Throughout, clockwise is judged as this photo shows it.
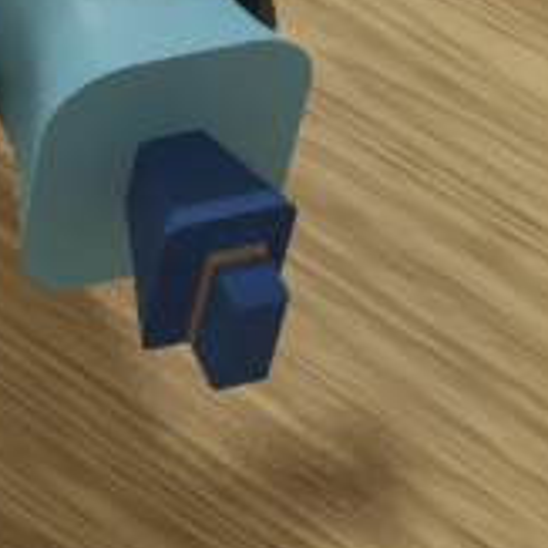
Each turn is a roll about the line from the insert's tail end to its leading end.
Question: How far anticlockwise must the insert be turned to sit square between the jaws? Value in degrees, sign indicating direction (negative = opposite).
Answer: 9
